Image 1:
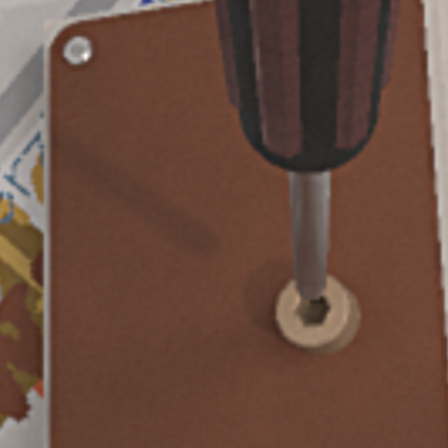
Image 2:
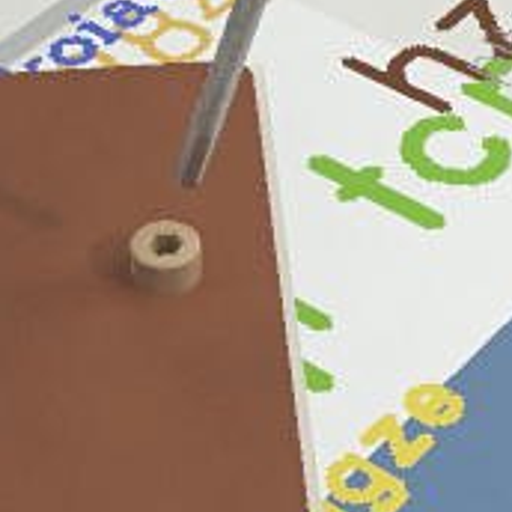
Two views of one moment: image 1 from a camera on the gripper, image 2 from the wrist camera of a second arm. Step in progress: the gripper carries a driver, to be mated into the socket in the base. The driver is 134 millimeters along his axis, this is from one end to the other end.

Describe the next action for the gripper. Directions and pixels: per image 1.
Swing the driver's rear end 17.1° to the left, pivoting on its tip. Roll it 2.4° anticlockwise, as seen from its rear end. Move the driver 4 mm to the left. Then push it straight in.
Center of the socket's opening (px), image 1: [311, 309]
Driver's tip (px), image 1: [310, 287]
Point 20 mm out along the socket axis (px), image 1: [265, 277]
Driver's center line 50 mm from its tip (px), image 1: [309, 191]
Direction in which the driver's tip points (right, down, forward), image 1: [-0.03, 0.28, 0.96]
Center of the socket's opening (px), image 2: [164, 242]
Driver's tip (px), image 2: [186, 180]
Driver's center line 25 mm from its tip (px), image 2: [234, 44]
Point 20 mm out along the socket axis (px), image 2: [159, 137]
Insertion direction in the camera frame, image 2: [0.03, 0.62, 0.78]
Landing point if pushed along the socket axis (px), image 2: [188, 240]
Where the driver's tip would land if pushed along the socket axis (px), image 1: [335, 305]

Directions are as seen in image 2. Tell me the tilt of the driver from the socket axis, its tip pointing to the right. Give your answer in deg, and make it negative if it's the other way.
-17.1

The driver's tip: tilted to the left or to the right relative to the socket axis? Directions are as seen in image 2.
Left
